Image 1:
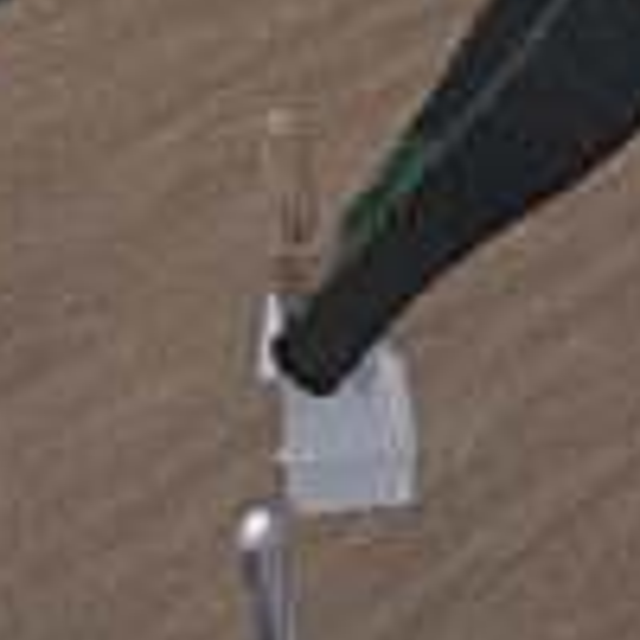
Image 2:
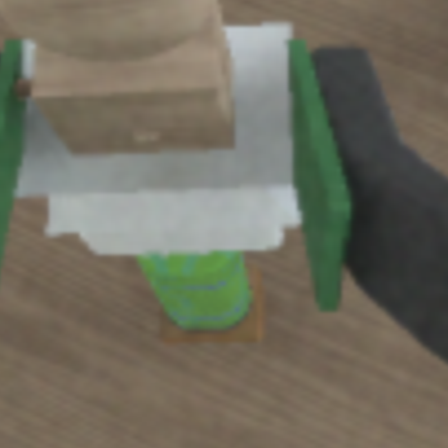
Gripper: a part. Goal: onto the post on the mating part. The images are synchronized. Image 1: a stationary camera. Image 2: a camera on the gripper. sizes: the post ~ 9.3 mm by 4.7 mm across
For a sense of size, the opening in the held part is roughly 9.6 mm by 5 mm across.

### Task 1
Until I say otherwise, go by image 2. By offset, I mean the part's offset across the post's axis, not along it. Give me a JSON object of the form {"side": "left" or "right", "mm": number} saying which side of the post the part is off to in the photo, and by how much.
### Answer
{"side": "right", "mm": 2.4}
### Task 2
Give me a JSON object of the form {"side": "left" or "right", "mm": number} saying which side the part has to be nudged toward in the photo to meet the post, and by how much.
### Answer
{"side": "left", "mm": 2.4}
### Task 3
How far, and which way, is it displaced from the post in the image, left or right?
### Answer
2.4 mm right
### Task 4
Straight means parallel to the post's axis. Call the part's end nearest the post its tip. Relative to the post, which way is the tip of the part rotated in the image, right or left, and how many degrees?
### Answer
Right, 2.3 degrees
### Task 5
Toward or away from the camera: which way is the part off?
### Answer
Toward the camera
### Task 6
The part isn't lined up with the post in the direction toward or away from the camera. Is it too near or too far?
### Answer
Too near
